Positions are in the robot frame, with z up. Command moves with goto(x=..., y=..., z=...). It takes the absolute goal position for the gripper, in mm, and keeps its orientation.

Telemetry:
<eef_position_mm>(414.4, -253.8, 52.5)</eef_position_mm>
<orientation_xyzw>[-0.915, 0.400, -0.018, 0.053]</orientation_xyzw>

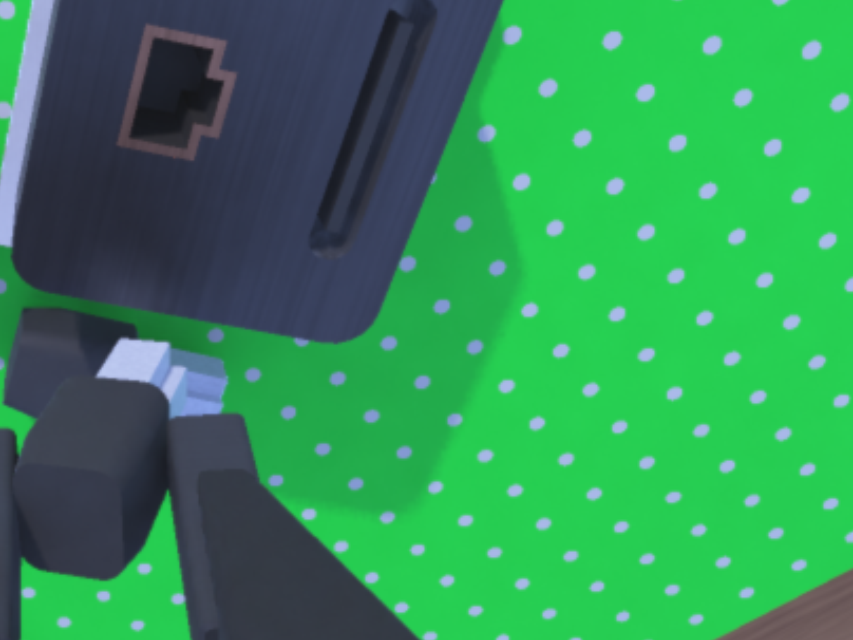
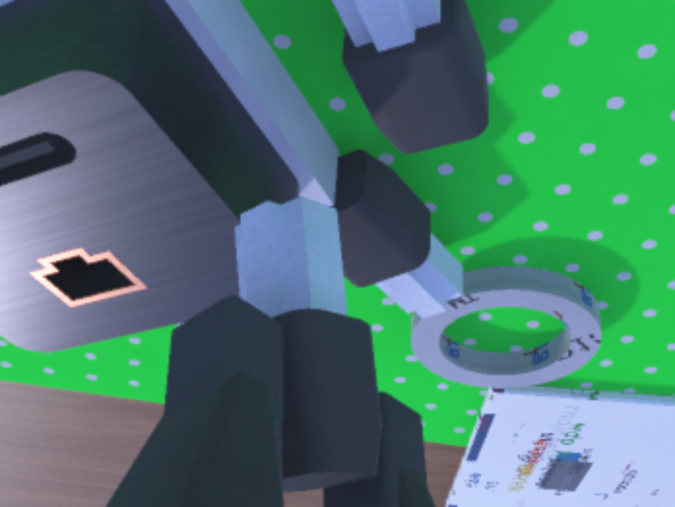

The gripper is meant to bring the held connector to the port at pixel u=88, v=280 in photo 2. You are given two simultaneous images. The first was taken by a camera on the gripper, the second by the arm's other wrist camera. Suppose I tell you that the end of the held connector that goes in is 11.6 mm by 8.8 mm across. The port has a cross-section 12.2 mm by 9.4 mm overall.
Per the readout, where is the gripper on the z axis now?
52.5 mm
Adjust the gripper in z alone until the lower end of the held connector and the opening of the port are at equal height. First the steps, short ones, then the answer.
Now at (414.4, -253.8, 52.5)
Move by (0.0, 0.0, -3.4)
x: 414.4 + 0.0 = 414.4
y: -253.8 + 0.0 = -253.8
z: 52.5 - 3.4 = 49.1
Final answer: goto(x=414.4, y=-253.8, z=49.1)
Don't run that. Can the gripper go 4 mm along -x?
goto(x=410.4, y=-253.8, z=52.5)
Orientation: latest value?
[-0.915, 0.400, -0.018, 0.053]
